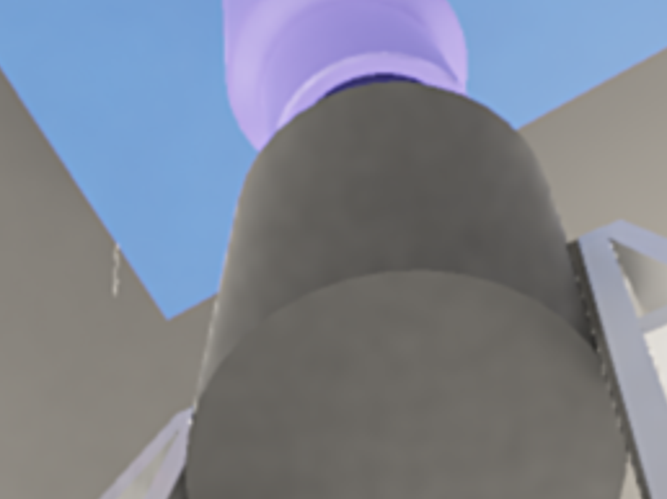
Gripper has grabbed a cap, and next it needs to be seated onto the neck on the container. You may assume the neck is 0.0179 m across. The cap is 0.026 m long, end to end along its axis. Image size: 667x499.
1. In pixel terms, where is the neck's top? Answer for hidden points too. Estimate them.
(379, 156)

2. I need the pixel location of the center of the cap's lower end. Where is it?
(395, 228)

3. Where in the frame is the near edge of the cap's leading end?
(345, 88)

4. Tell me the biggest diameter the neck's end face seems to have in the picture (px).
216 px

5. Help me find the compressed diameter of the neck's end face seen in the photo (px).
197 px

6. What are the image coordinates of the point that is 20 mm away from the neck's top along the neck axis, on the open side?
(420, 270)

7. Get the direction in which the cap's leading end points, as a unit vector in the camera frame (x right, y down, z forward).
[-0.07, -0.28, 0.96]

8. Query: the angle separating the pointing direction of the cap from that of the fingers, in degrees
7°

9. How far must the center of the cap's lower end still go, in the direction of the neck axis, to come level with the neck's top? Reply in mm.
12.4 mm

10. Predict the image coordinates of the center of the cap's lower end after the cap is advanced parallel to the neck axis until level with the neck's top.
(373, 163)

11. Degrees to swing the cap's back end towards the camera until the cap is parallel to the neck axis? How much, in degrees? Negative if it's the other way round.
0

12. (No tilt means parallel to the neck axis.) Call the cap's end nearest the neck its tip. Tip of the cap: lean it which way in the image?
Left

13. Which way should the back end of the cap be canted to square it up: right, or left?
It should be canted right.
